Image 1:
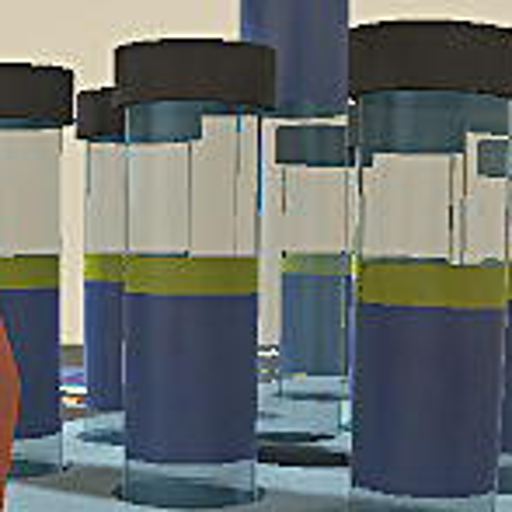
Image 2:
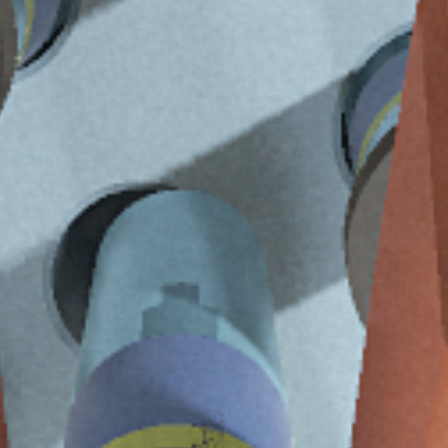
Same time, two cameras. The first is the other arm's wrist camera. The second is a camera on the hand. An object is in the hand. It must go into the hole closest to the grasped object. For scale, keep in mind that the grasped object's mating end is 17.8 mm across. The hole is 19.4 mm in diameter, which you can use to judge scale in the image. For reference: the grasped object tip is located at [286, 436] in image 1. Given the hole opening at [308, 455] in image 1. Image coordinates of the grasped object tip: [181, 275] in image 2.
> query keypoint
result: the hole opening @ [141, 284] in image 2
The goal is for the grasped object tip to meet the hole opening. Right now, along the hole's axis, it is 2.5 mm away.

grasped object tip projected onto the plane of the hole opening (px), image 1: [285, 451]
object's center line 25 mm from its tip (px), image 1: [289, 281]

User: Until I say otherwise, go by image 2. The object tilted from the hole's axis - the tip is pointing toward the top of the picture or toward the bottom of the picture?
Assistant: up
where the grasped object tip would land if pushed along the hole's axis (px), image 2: [182, 269]

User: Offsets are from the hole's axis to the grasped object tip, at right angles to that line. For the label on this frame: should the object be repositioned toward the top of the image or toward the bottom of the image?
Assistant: Bottom

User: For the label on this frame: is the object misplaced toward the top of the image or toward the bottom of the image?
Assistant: Top
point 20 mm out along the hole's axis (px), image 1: [311, 330]

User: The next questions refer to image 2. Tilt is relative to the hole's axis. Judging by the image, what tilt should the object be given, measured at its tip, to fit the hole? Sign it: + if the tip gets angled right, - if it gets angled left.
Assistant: 3°

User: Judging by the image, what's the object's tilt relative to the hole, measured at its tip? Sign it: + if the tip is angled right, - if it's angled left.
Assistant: -3°
